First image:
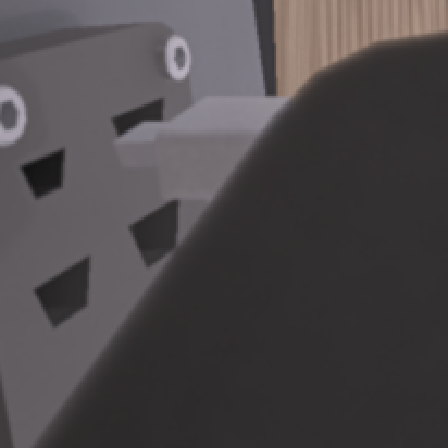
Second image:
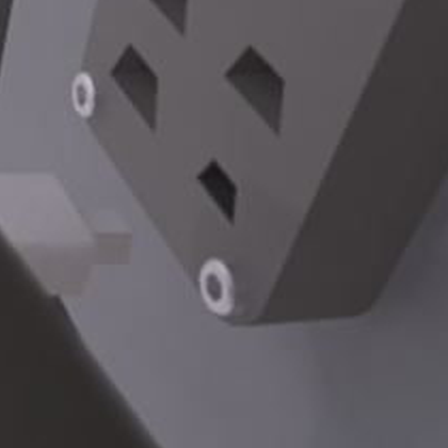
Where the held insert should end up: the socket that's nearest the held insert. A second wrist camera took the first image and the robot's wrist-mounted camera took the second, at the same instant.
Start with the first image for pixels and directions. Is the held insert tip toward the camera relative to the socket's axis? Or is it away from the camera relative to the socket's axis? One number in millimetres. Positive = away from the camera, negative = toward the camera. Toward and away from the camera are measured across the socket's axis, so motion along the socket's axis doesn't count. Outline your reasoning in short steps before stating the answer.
The first image: tip at (129, 146), socket at (46, 174)
The second image: tip at (120, 232), socket at (219, 187)
Let g be the gap along the axis, d the offset away from the first image's camera, and s the offset downward in the first image
s ≈ -2.6 mm
In the first image it looks 7.9 mm out along the axis: 0.84 g + 0.54 d + 0.01 s = 7.9
In the second image it looks 4.1 mm across the axis (down is positive): -0.83 d - 0.56 s = 4.1
Solving: g = 11.5 mm, d = -3.2 mm
Answer: -3.2
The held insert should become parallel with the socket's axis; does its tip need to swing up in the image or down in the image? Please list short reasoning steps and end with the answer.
Tip at (129, 146)
10 mm back along its center line: (221, 145)
If it were straight, that would be at (219, 139)
The difference has a component of 5.9 px down in the image
At about 9.14 px/mm, that's 5.9 / 9.14 = 0.6 mm
Its tail end leans asin(0.6 / 10) = 3° that way, so its tip points up in the image
Answer: down
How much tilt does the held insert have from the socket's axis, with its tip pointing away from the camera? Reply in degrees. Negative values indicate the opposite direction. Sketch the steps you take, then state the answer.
Tip at (129, 146)
10 mm back along its center line: (221, 145)
If it were straight, that would be at (219, 139)
The difference has a component of 2.3 px away from the camera
At about 4.24 px/mm, that's 2.3 / 4.24 = 0.5 mm
Its tail end leans asin(0.5 / 10) = 3° that way, so its tip points toward the camera
Answer: -3
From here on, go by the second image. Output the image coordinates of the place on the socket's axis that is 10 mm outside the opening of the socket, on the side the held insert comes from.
(130, 194)
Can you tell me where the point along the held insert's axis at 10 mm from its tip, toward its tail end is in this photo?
(32, 232)
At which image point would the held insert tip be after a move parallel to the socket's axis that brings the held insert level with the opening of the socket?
(222, 223)
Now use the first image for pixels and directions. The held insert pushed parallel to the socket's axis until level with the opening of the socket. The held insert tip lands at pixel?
(27, 153)
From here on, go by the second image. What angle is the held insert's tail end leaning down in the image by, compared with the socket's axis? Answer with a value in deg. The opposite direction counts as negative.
-5
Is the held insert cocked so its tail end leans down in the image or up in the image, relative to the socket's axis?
up
